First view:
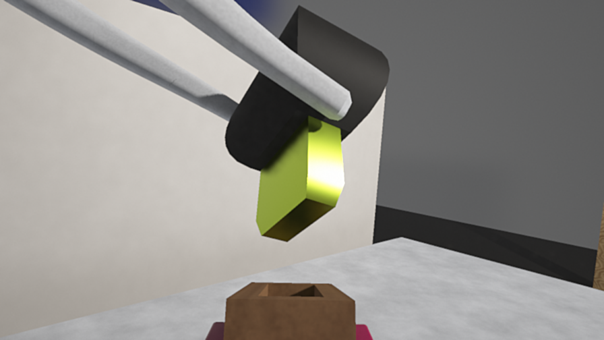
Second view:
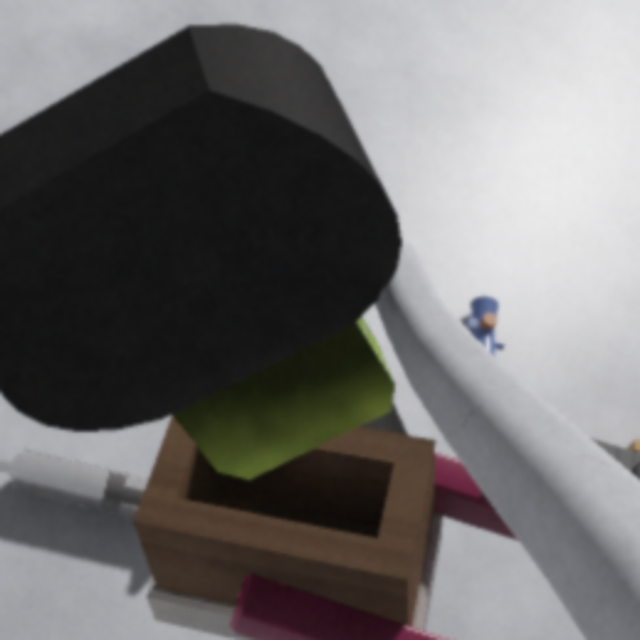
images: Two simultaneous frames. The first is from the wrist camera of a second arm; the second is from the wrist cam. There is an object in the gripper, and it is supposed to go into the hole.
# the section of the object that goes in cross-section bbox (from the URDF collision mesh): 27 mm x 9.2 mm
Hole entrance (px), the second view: [284, 480]
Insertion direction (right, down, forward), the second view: [0.15, 0.65, 0.74]
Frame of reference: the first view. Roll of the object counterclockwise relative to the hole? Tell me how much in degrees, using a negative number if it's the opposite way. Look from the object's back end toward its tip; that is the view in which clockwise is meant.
29
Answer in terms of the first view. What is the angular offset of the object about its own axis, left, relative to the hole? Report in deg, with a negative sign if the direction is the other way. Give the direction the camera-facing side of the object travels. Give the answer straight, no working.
-29
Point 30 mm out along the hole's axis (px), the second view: [267, 362]
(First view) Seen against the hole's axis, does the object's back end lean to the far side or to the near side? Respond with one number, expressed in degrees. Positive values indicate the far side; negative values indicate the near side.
22
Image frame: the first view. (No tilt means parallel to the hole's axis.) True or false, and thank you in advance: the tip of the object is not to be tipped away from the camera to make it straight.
False
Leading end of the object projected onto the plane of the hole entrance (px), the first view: [294, 291]
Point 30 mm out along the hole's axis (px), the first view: [294, 167]
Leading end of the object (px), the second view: [313, 426]
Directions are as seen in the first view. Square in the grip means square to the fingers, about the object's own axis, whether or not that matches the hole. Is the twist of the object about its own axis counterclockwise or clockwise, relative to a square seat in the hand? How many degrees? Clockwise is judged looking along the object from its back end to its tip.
Counterclockwise, 9 degrees
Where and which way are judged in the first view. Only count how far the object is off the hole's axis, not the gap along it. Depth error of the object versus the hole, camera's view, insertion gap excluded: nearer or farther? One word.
nearer
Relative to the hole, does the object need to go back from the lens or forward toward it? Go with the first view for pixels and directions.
Back from the lens, 5.2 mm.
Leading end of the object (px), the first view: [295, 222]
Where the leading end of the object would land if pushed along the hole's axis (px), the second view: [319, 483]
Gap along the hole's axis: 15.3 mm
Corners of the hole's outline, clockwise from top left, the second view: [200, 427], [394, 462], [378, 538], [176, 498]
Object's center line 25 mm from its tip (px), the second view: [232, 312]
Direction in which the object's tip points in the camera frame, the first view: [-0.01, 0.81, -0.58]
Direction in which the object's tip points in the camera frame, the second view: [0.48, 0.66, 0.58]
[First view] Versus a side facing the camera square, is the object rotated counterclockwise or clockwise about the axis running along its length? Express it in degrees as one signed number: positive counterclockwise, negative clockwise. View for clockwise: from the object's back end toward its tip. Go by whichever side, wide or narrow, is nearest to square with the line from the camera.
29
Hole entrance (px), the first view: [291, 289]
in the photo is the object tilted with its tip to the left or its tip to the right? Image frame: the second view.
right
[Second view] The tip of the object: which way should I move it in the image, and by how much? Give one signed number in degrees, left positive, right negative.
20°
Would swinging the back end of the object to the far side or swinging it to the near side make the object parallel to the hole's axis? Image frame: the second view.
Near side
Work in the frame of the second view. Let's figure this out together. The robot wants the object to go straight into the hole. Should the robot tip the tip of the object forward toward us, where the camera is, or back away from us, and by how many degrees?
Back away from us, 8 degrees.
